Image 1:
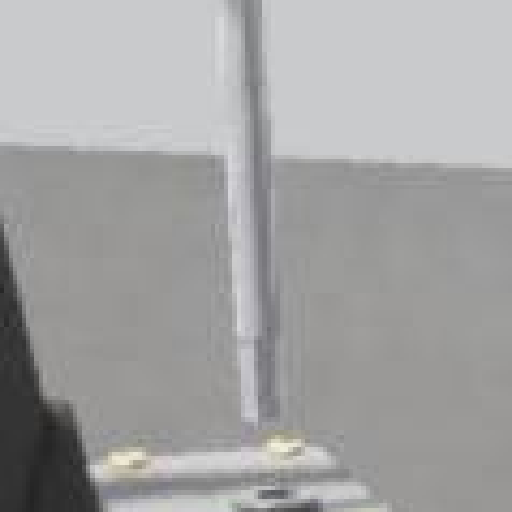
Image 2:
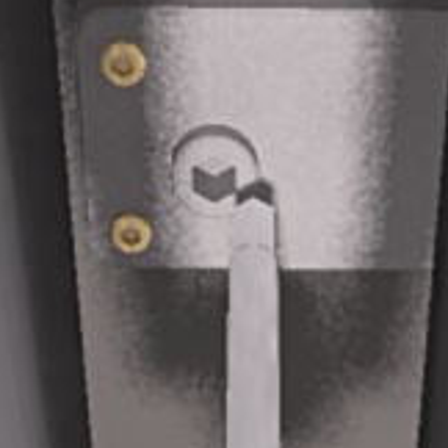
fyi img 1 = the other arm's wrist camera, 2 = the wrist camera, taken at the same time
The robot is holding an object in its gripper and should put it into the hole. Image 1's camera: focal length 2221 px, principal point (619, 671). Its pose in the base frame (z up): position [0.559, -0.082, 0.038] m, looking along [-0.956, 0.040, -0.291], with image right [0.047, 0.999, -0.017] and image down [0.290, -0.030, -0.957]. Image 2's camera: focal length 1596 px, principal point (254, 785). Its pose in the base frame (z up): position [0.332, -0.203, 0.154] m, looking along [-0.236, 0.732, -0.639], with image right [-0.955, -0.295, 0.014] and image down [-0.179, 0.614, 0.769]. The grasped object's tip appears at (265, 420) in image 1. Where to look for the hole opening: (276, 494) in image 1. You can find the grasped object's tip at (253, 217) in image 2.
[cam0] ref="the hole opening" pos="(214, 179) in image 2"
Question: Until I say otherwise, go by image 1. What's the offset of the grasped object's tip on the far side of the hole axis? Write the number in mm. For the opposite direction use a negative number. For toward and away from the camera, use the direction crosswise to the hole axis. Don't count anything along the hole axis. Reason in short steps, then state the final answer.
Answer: Image 1: tip at (265, 420), hole at (276, 494)
Image 2: tip at (253, 217), hole at (214, 179)
Let g be the gap along the axis, d the offset away from image 1's camera, and s the offset to the right in image 1
s ≈ -0.7 mm
In image 1 it looks 8.6 mm out along the axis: 0.98 g + 0.21 d = 8.6
In image 2 it looks 4.4 mm across the axis (right is positive): 0.99 d - 0.16 s = 4.4
Solving: g = 7.8 mm, d = 4.3 mm
So: 4.3
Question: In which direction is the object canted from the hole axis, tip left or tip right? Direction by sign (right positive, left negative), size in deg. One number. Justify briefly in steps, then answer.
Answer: Tip at (265, 420)
30 mm back along its center line: (249, 156)
If it were straight, that would be at (248, 156)
The difference has a component of 0.8 px right
At about 9.02 px/mm, that's 0.8 / 9.02 = 0.1 mm
Its tail end leans asin(0.1 / 30) = 0° that way
So: 0
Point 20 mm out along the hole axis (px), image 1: (265, 321)
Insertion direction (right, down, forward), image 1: [0.02, 0.96, 0.29]
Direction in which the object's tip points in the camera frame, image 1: [0.01, 0.95, 0.30]
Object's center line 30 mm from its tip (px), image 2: (253, 380)
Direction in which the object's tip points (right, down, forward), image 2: [0.00, -0.77, 0.64]
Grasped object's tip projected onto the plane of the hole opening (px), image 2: (252, 180)
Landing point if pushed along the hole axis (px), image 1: (269, 487)
